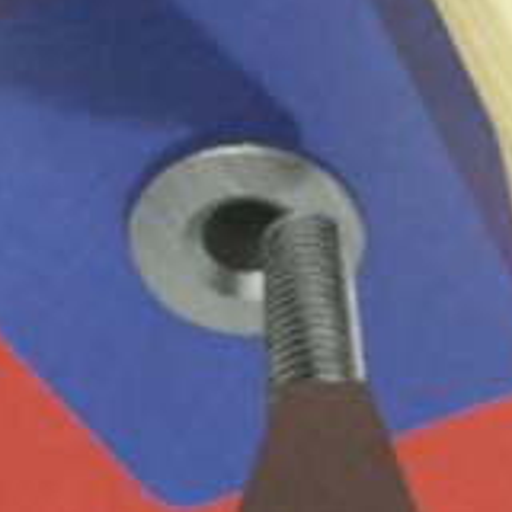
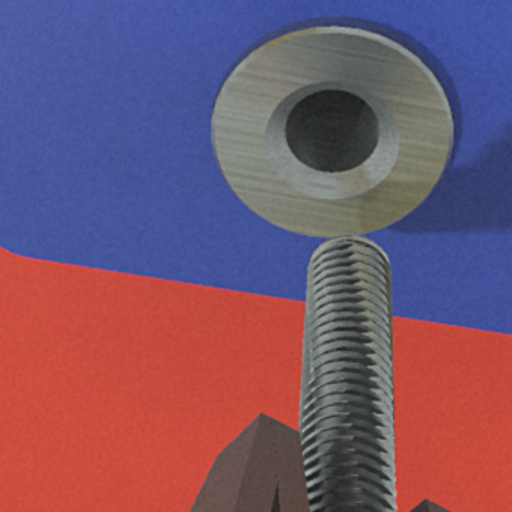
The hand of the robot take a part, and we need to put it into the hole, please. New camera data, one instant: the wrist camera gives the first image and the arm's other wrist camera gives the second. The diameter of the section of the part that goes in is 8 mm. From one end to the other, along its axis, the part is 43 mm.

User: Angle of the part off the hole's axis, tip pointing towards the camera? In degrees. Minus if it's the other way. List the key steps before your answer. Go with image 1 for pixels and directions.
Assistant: If it were straight, the part would be seen about 37° from end-on
It's seen about 38° from end-on
Its rear end leans 38 - 37 = 1° away from the camera, so its tip points towards the camera
=> 1
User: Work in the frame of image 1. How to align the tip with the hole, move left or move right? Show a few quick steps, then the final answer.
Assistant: Tip at (306, 244), hole at (247, 248)
Gap along the axis ≈ 8.0 mm
Pushed straight in, it lands at (304, 192)
Its miss has a component of 57.3 px right
Scale that way ≈ 10.48 px/mm
Offset = 57.3 / 10.48 = 5.5 mm
=> Left
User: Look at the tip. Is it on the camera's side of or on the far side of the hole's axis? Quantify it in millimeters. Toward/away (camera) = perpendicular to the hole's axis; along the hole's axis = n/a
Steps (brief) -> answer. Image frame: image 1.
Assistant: Image 1: tip at (306, 244), hole at (247, 248)
Image 2: tip at (349, 266), hole at (332, 142)
Let g be the gap along the axis, d the offset away from image 1's camera, and s the offset to the right in image 1
s ≈ 5.5 mm
In image 1 it looks -0.6 mm out along the axis: 0.61 g + 0.79 d - 0.03 s = -0.6
In image 2 it looks 11.5 mm out along the axis: 0.52 g - 0.55 d + 0.65 s = 11.5
Solving: g = 8.1 mm, d = -6.8 mm
=> Camera's side, 6.8 mm
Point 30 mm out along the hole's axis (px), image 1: (238, 481)
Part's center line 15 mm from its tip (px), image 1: (312, 359)
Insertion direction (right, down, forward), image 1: [-0.03, -0.68, 0.73]
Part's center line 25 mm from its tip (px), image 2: (346, 463)
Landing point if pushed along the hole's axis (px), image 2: (348, 217)
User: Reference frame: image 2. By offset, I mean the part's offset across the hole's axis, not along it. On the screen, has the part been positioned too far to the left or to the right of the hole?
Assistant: It has been positioned too far to the right.
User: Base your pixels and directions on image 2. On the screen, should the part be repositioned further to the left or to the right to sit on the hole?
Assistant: It should be repositioned further to the left.
